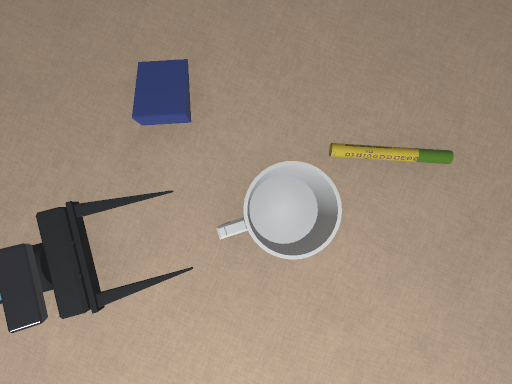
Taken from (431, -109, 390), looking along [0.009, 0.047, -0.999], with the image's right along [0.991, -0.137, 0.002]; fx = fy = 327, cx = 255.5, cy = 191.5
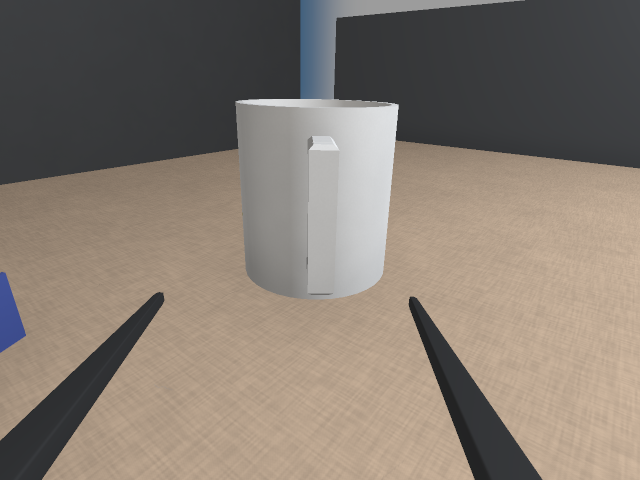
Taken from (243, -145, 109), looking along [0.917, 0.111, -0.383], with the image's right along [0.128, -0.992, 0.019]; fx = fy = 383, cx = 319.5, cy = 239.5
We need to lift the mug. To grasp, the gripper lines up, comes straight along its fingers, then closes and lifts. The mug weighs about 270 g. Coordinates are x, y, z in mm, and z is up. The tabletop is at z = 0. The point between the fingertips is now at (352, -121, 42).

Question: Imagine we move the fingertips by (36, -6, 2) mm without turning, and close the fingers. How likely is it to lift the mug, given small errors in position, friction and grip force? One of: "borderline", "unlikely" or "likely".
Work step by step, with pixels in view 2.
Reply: Open fingertips: (219, 248) and (415, 252)
Their height above the table: 44 mm
Way in: clear.
Between the pads: nothing. They close 5 mm short of it.
Answer: unlikely

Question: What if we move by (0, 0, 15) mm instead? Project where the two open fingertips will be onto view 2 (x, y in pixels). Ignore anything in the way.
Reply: (157, 256) and (413, 261)

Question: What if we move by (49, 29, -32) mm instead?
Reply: (166, 296) and (332, 299)

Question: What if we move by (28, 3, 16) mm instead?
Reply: (188, 222) and (400, 226)

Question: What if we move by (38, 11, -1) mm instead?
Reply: (184, 250) and (375, 253)

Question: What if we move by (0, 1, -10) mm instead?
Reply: (166, 322) and (404, 326)

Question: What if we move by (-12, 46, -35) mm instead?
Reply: (38, 388) and (270, 392)

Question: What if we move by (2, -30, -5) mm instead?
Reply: (252, 313) and (496, 318)
